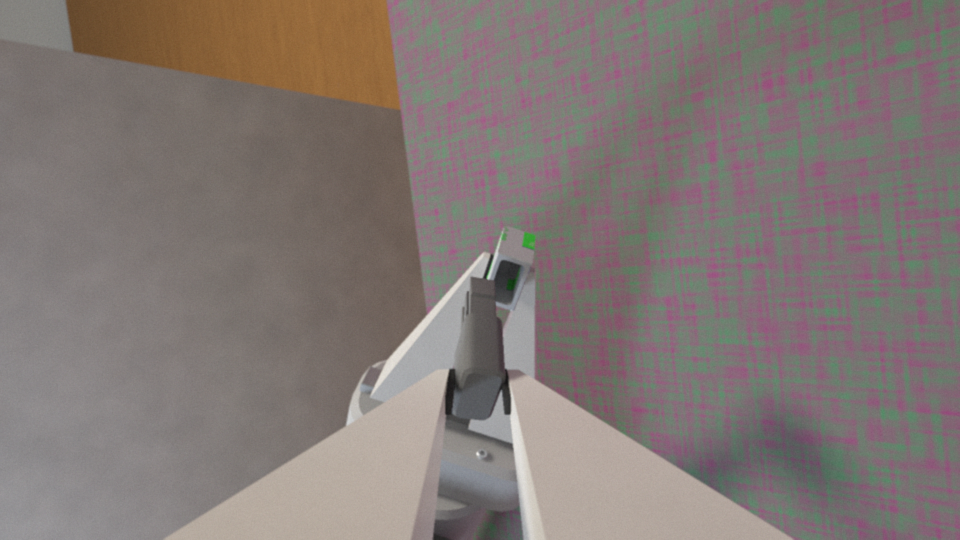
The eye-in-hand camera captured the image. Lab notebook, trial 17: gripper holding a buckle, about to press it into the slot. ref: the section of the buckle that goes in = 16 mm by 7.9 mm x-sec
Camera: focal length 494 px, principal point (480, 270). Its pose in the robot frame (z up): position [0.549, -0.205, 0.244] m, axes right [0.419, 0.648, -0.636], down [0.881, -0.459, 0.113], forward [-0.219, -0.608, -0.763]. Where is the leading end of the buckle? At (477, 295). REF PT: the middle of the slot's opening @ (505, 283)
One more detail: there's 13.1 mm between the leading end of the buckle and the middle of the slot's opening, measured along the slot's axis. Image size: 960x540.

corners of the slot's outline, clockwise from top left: (501, 258), (525, 266), (510, 306), (486, 298)
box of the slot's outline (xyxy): [486, 258, 525, 306]
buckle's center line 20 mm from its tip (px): (477, 339)
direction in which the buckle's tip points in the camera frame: [0.00, -0.60, 0.80]
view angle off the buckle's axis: 40 degrees
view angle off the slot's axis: 30 degrees
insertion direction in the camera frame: [0.14, -0.46, 0.88]
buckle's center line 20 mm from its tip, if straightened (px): (467, 330)
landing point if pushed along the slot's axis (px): (483, 276)

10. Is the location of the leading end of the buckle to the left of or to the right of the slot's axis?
left

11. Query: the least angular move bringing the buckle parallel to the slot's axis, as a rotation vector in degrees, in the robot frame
[1, -12, 3]

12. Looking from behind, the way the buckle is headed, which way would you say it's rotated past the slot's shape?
Counterclockwise.

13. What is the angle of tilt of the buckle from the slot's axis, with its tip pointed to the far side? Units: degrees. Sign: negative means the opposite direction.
-7

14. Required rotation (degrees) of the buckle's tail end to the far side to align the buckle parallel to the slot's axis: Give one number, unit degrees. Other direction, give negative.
-7

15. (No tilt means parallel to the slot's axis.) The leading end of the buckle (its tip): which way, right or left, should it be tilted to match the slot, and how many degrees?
Right, 10°

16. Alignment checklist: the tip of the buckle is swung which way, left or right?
left

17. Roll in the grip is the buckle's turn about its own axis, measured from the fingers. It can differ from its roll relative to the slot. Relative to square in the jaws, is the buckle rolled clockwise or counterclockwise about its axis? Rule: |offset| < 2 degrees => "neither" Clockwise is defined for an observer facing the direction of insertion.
clockwise

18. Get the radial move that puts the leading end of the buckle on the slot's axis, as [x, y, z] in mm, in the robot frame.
[5.3, 4.0, -4.7]

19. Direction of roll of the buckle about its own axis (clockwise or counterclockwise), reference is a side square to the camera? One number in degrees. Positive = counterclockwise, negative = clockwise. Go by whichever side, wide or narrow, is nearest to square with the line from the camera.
-12
